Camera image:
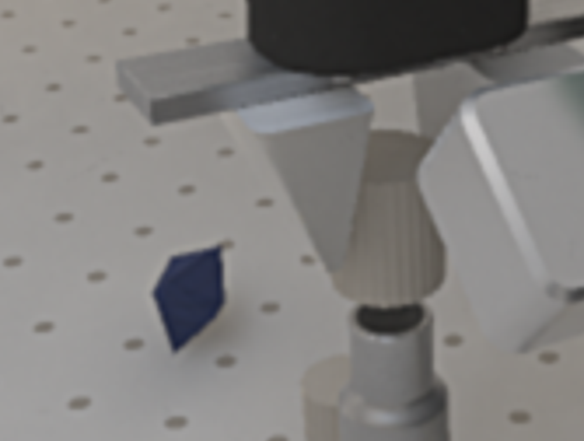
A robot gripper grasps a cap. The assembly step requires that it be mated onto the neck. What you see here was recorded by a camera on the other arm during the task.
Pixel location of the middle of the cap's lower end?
[388, 276]
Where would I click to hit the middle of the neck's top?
[390, 315]
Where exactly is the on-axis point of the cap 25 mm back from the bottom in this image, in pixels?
[383, 175]
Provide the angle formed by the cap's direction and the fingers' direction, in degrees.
4°
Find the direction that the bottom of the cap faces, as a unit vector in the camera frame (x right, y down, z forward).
[-0.02, 0.86, 0.51]
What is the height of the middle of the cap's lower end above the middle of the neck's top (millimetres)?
10.4 mm
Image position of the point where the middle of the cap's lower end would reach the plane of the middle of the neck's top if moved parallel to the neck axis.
[390, 315]
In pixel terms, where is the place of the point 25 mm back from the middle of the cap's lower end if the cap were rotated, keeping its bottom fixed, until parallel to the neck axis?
[384, 175]
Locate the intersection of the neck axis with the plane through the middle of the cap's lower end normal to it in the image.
[388, 275]
